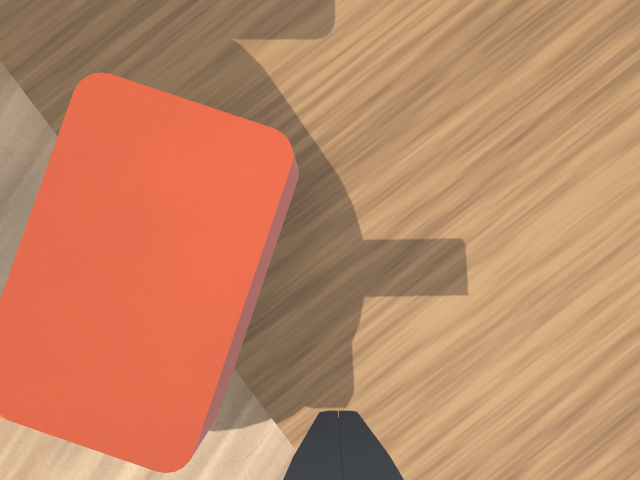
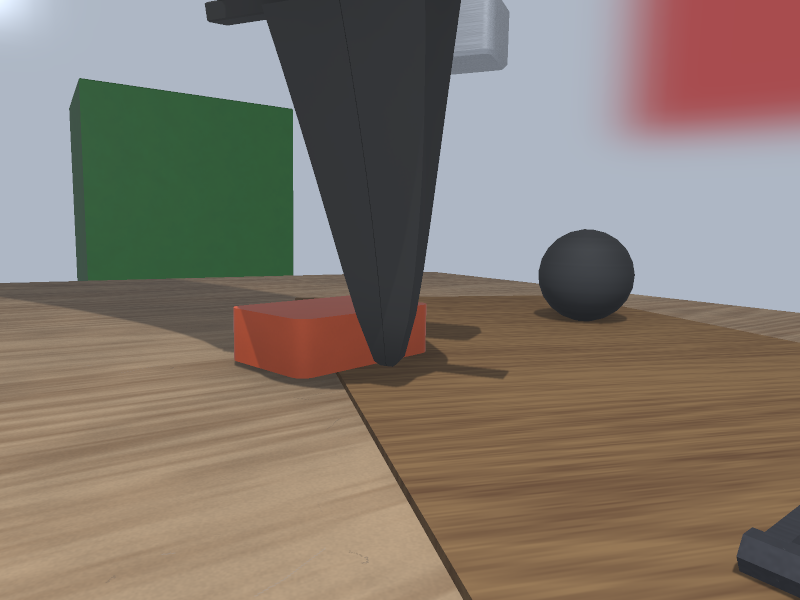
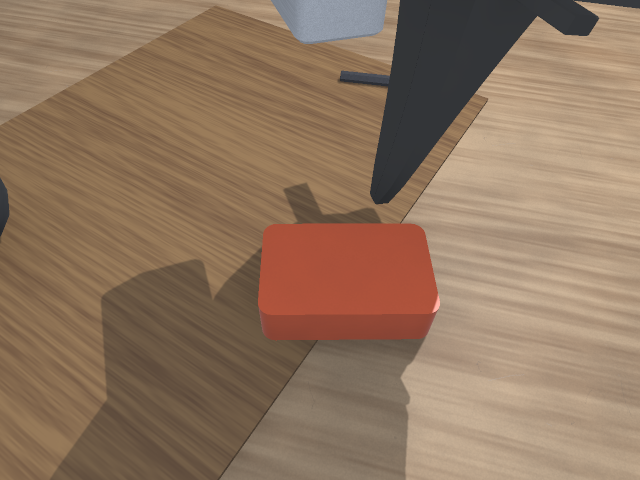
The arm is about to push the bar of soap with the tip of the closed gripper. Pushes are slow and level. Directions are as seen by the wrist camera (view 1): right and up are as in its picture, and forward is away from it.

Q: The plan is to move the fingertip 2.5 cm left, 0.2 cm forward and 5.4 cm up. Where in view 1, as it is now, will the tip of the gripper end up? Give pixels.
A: (236, 202)

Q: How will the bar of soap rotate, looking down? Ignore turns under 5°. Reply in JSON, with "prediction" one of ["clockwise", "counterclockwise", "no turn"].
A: {"prediction": "counterclockwise"}
